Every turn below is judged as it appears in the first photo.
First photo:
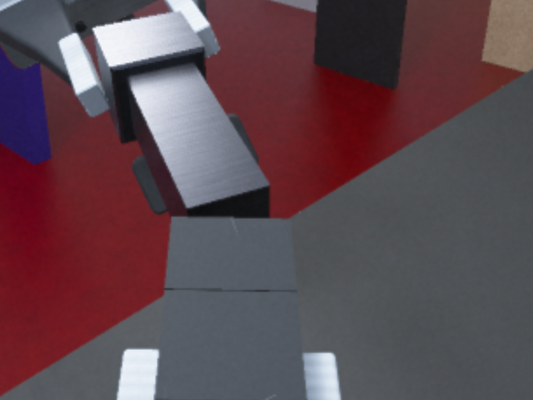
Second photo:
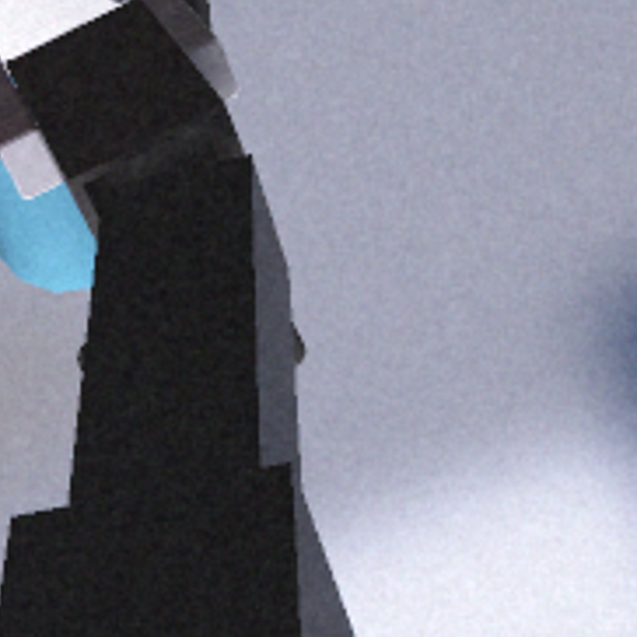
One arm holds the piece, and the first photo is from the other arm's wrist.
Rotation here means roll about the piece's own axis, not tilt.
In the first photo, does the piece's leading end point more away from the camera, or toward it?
toward
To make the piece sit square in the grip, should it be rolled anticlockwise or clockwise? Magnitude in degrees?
anticlockwise, 18.2 deg
